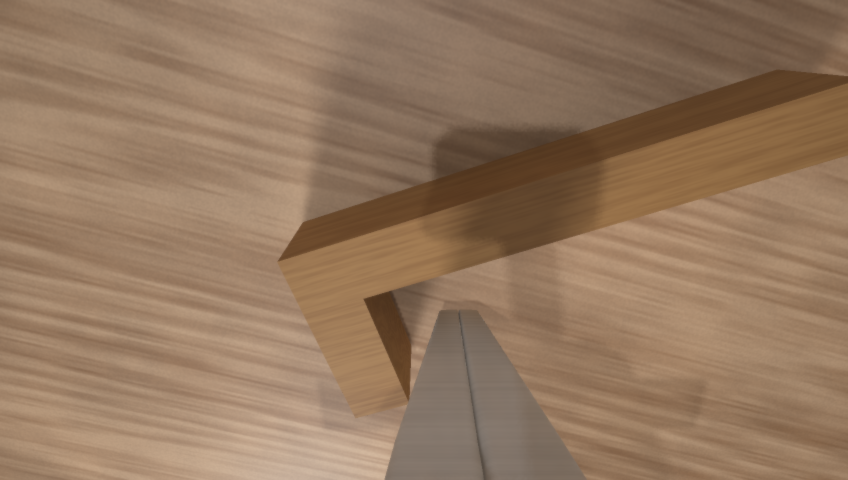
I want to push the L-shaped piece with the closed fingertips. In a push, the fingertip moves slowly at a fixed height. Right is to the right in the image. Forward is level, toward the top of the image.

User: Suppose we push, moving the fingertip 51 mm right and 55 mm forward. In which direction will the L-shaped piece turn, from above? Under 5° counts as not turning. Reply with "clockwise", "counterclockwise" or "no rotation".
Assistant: counterclockwise

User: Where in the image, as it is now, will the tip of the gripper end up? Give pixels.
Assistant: [668, 130]
